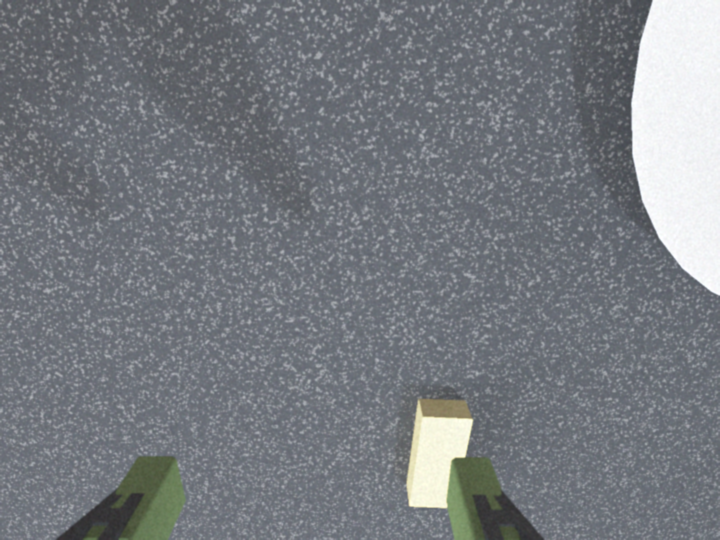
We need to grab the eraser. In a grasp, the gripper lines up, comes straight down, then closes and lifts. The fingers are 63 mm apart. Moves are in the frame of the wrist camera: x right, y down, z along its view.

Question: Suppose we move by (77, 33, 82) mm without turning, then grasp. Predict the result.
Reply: A finger hits the eraser on the way in.

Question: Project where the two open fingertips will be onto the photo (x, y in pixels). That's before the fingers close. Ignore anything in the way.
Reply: (436, 451) and (574, 451)
